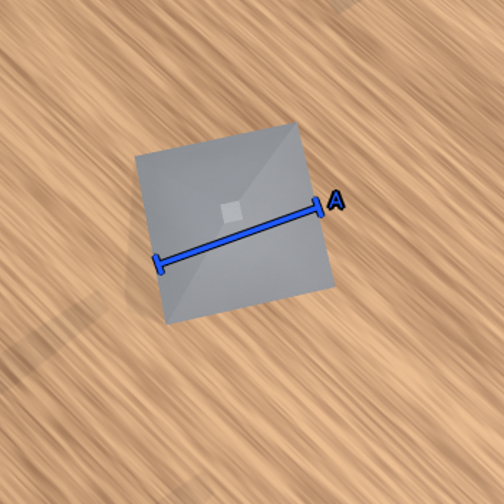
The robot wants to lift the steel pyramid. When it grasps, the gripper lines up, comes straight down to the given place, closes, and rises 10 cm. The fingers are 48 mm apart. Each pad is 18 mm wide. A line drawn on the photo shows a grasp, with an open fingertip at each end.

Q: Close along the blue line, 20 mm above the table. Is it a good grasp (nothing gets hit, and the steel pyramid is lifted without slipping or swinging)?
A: No
